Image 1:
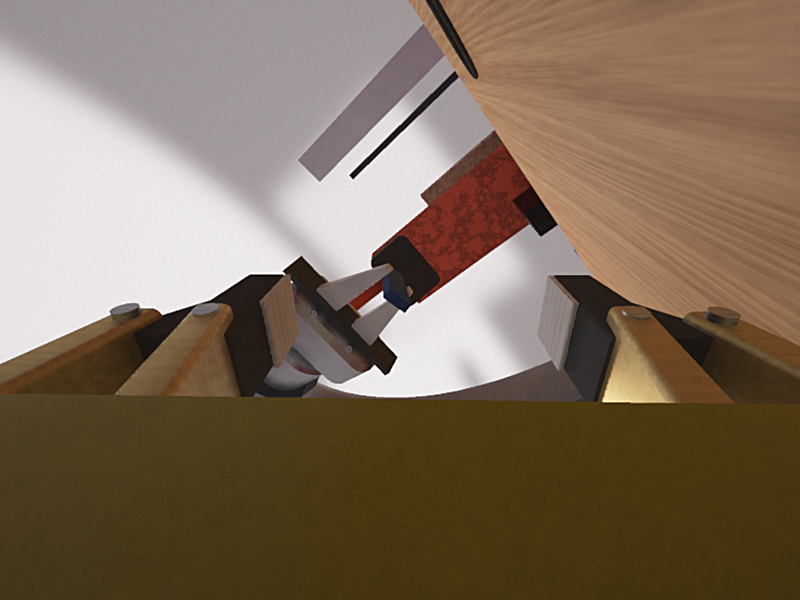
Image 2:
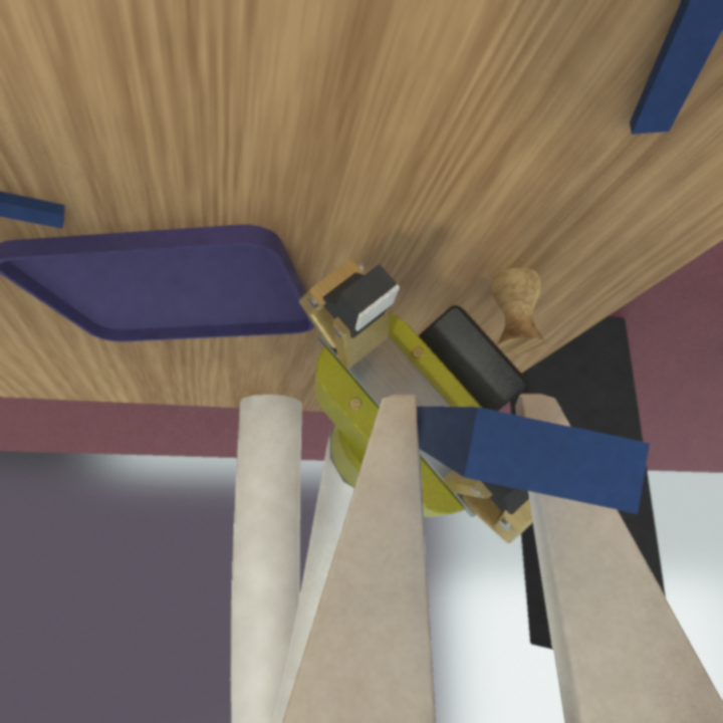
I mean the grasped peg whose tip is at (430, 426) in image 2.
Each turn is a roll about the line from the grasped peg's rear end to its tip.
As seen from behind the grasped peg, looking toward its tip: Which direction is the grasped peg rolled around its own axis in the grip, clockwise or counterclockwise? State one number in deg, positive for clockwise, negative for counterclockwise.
+11.9
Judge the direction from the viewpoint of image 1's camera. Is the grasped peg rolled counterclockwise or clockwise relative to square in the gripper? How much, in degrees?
11.9° counterclockwise
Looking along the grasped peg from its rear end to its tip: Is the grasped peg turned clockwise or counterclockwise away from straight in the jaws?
Clockwise
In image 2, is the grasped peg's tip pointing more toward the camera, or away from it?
Away
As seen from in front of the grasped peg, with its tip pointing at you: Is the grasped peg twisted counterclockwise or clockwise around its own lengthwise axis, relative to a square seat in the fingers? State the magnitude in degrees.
11.9° counterclockwise
